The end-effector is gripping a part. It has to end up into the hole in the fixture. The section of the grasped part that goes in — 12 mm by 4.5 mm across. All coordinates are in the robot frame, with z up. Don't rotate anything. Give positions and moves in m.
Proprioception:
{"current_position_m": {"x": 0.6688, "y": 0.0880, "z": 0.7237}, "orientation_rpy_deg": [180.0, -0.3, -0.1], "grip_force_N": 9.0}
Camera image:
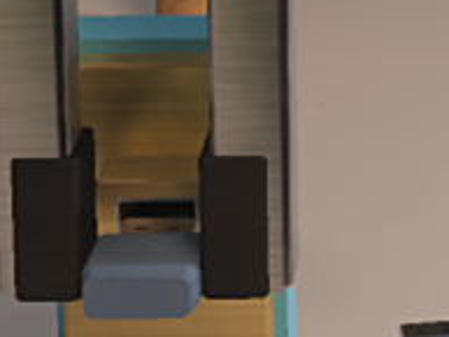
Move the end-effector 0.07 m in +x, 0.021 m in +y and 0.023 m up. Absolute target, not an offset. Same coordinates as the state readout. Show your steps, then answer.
Now at {"x": 0.6688, "y": 0.0880, "z": 0.7237}
Move by {"x": 0.0700, "y": 0.0210, "z": 0.0230}
x: 0.6688 + 0.0700 = 0.7388
y: 0.0880 + 0.0210 = 0.1090
z: 0.7237 + 0.0230 = 0.7467
So: {"x": 0.7388, "y": 0.1090, "z": 0.7467}
